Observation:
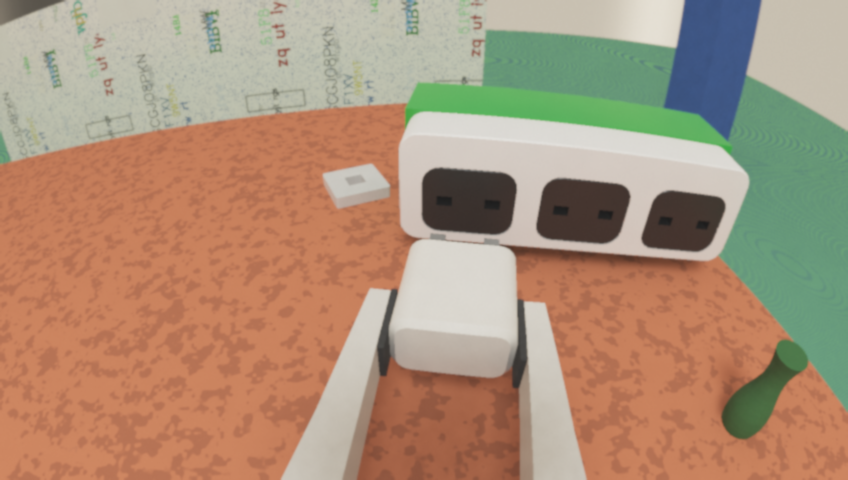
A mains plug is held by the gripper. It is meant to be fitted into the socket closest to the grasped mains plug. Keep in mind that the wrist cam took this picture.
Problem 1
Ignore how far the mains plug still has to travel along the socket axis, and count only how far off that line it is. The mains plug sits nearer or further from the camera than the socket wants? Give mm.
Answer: Further, 2.2 mm.
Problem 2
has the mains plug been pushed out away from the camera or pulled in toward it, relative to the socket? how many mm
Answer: pushed out away from the camera, 2.2 mm
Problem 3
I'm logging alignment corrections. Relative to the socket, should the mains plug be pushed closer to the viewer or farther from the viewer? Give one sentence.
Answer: It should be pushed closer to the viewer.
